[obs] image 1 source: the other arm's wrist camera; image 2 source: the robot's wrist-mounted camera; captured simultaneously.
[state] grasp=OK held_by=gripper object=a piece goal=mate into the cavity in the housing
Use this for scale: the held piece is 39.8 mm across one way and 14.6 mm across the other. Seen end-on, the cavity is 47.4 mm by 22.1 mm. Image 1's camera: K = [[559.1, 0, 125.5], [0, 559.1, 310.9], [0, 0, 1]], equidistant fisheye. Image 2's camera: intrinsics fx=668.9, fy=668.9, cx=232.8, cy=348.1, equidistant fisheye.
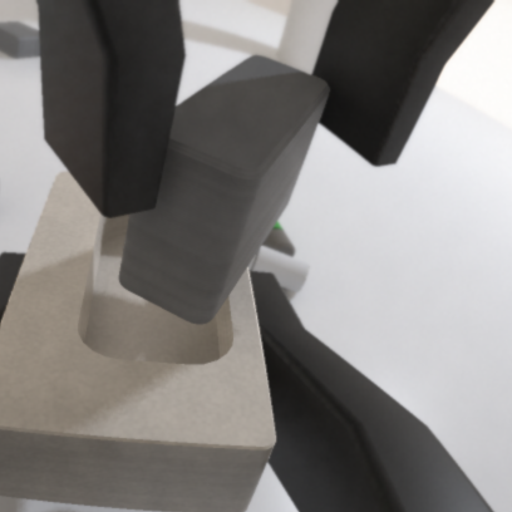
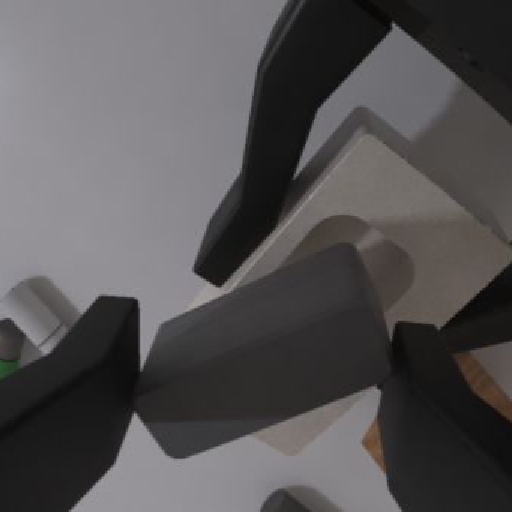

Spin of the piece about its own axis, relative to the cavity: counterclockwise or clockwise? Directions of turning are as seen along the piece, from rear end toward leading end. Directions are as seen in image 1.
Clockwise

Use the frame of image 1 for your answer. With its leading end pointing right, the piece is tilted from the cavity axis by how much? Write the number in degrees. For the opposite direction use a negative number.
-6

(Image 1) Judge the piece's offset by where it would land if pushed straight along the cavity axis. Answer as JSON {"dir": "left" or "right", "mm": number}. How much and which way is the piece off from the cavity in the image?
{"dir": "right", "mm": 8.5}

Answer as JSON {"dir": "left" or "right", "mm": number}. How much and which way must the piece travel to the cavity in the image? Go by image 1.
{"dir": "left", "mm": 8.5}

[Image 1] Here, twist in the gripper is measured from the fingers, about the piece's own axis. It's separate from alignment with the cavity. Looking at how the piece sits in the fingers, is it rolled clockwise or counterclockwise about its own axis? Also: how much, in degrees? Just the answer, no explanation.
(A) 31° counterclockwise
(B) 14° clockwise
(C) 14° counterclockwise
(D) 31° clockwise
A

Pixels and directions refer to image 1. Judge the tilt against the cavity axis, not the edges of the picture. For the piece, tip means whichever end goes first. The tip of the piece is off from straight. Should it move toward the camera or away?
toward

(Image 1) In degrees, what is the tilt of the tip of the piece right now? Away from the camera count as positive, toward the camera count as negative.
+6°

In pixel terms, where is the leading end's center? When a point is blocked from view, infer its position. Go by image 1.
x=214, y=236

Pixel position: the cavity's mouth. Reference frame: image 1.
x=158, y=260

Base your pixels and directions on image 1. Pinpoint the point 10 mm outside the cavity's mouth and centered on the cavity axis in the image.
x=163, y=207

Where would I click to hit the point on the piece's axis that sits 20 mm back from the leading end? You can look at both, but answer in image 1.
x=247, y=128

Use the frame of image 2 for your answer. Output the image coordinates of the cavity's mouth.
x=302, y=322

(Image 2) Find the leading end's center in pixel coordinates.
x=266, y=315

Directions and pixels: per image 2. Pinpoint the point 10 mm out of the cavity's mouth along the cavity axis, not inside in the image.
x=302, y=354

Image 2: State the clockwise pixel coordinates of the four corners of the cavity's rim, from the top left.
x=337, y=200, x=429, y=270, x=274, y=418, x=188, y=368

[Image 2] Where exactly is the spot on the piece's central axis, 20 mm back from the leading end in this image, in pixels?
x=260, y=373

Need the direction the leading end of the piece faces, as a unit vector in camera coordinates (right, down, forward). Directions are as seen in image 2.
[0.09, -0.48, 0.87]

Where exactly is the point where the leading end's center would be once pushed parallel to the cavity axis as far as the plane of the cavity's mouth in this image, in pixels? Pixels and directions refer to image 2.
x=267, y=298

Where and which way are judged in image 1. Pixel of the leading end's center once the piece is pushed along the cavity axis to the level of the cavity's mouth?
x=209, y=265
